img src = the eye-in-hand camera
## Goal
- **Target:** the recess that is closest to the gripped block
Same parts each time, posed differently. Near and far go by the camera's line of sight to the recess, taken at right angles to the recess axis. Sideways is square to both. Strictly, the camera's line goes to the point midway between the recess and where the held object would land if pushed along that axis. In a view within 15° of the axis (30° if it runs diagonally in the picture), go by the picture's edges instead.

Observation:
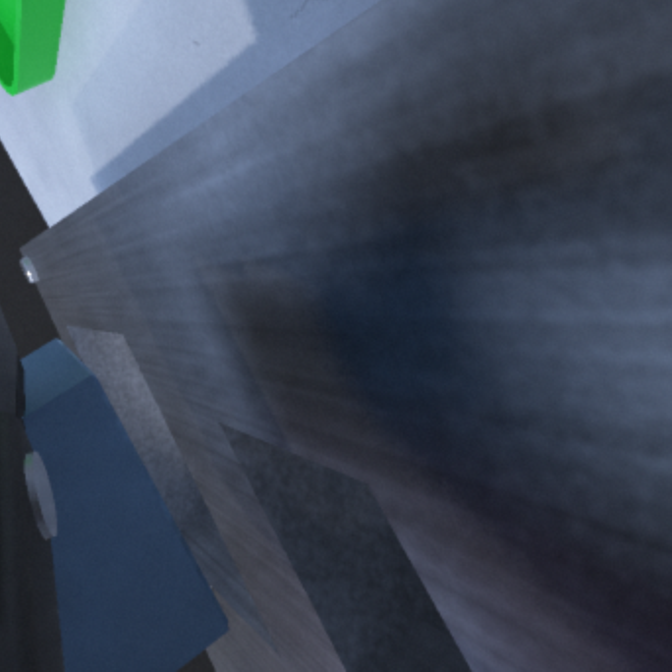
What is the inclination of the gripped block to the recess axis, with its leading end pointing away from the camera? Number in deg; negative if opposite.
-5
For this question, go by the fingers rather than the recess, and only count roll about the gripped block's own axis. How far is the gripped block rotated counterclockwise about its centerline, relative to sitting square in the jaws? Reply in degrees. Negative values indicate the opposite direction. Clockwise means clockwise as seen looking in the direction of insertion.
+22
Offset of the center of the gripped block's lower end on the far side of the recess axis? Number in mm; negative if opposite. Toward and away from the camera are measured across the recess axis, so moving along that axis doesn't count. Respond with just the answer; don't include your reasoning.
+1.1
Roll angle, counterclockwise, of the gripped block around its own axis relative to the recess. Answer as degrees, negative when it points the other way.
-3
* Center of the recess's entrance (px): (357, 597)
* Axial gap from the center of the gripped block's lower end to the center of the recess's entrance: 11.5 mm

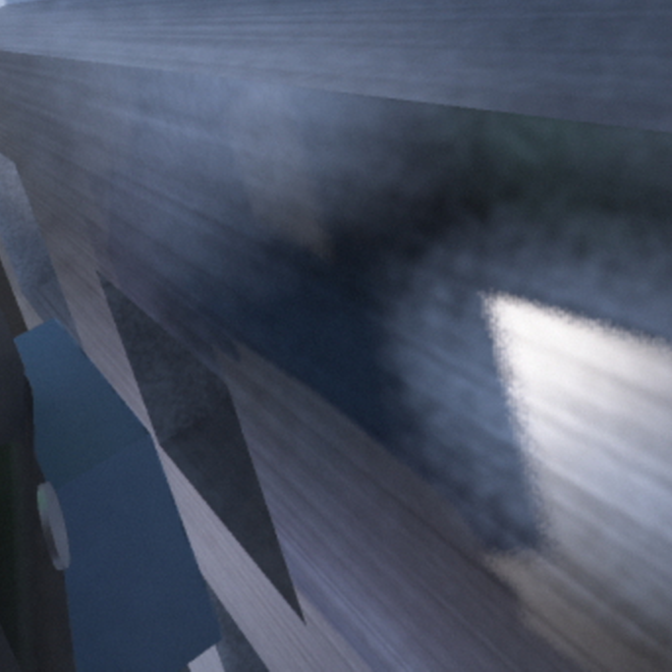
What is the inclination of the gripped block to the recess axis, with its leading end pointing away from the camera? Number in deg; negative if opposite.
0
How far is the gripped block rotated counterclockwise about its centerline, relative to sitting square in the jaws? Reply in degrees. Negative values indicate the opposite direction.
0
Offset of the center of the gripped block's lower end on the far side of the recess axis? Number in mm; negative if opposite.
0.0
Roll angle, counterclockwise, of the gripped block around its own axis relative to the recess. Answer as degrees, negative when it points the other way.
0
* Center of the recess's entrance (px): (185, 421)
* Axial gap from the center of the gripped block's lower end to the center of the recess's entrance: 6.9 mm

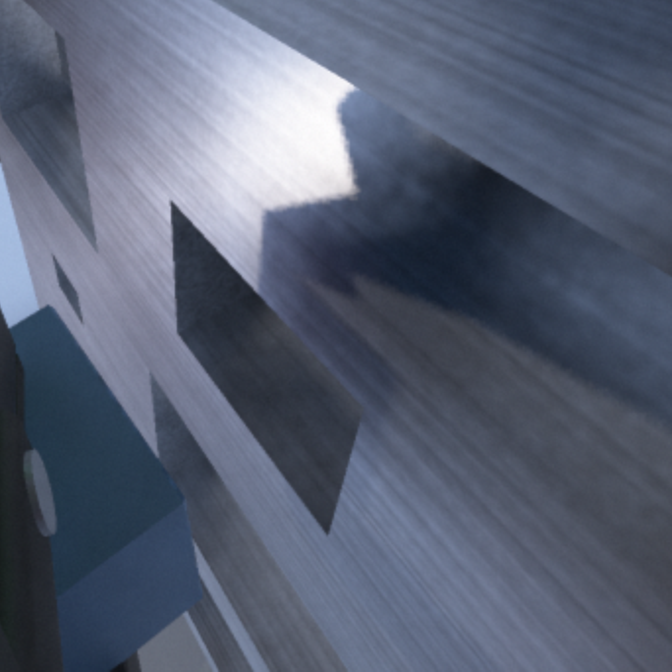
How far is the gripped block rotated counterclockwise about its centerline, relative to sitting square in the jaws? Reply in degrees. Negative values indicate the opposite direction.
-24
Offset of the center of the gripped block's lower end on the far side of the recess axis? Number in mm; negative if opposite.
+2.4
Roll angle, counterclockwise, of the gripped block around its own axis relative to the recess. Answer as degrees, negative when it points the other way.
+2
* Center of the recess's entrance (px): (245, 360)
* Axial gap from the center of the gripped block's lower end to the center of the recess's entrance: 15.2 mm

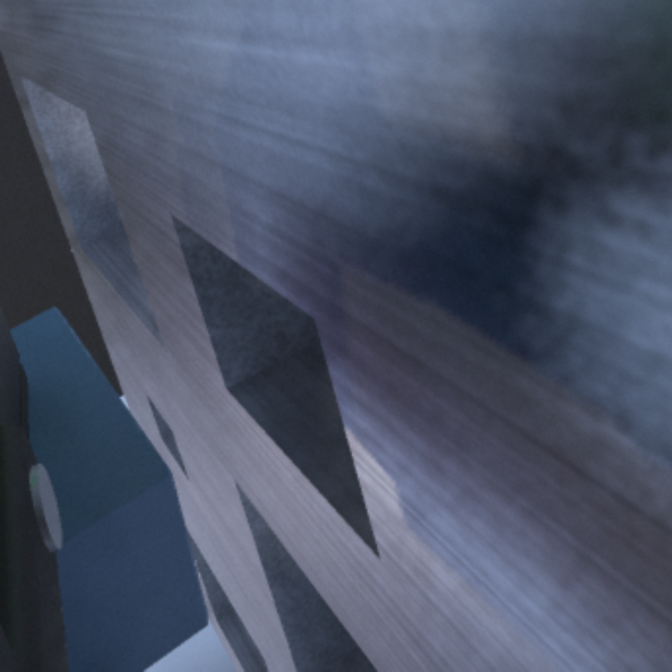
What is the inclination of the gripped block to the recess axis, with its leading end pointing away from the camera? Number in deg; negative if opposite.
+4
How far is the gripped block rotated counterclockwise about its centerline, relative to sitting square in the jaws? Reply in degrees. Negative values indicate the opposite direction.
-13
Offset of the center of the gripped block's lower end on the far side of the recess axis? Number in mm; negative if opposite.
+1.2
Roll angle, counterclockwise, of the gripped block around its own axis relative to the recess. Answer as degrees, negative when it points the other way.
-12
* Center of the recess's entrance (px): (260, 361)
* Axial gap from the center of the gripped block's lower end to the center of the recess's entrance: 16.8 mm

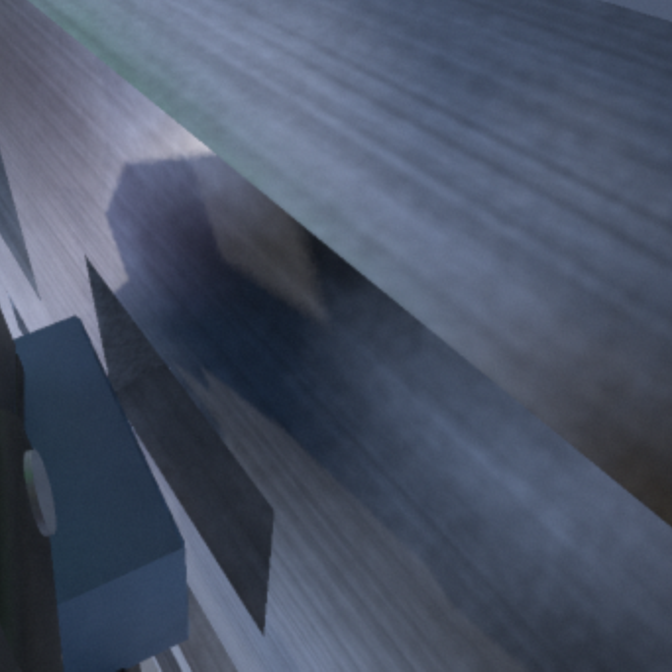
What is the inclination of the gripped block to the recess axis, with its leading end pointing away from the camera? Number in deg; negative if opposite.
-2
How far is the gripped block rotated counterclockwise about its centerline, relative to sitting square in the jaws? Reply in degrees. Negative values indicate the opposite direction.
-24
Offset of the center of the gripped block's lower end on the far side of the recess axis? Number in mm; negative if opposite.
+6.0
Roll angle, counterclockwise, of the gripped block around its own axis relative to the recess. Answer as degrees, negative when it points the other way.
-1
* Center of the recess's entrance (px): (169, 435)
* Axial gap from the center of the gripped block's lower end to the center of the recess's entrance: 3.6 mm

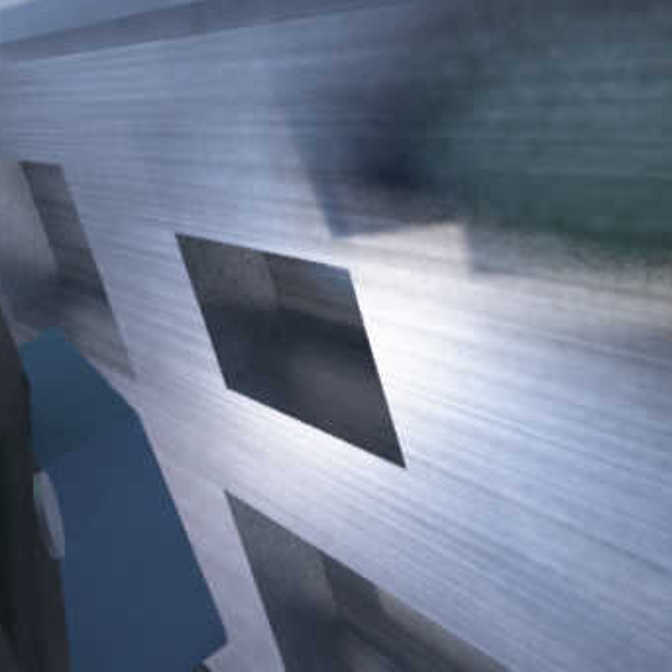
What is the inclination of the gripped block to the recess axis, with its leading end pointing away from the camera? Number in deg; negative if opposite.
-12
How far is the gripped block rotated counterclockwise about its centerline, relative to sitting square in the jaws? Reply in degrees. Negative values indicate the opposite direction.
+8
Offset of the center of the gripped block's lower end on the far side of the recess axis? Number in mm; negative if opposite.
-5.0
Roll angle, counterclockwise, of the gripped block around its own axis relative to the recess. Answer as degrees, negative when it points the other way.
+6
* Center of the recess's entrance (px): (277, 337)
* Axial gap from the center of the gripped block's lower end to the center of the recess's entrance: 27.8 mm
